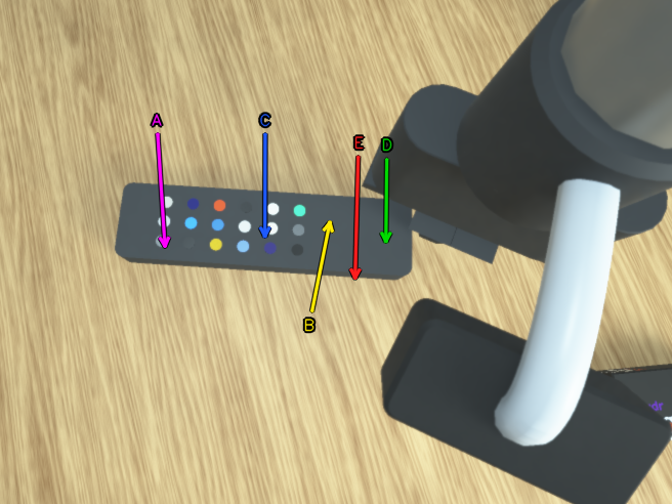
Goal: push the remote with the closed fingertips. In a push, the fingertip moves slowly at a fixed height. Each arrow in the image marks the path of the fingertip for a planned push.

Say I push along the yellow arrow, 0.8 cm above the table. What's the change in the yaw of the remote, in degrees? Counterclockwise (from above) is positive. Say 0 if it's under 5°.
25
